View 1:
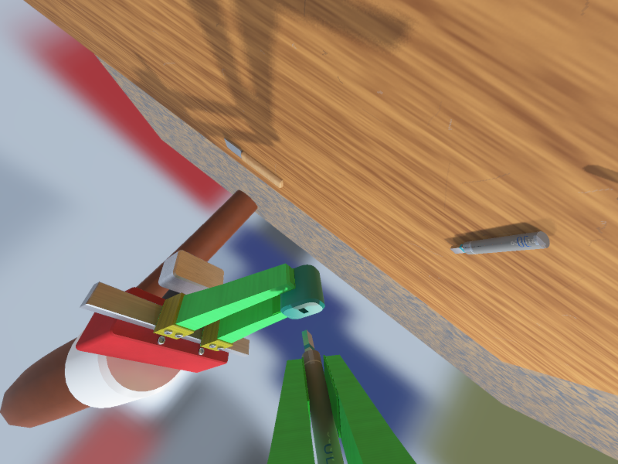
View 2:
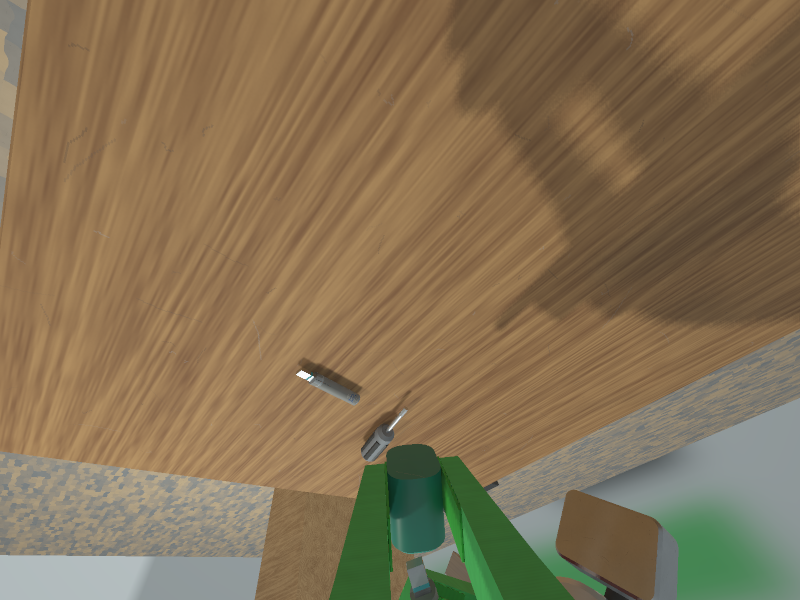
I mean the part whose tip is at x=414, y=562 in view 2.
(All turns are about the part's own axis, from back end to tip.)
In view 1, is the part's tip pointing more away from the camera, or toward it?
Away

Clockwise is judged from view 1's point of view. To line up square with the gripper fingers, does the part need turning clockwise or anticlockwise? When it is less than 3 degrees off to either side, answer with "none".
Clockwise

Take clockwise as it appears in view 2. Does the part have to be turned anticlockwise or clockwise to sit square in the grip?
Anticlockwise

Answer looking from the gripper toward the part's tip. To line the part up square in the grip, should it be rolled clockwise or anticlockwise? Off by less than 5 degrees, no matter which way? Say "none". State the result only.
Clockwise

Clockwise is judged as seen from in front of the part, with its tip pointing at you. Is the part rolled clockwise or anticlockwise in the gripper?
Clockwise
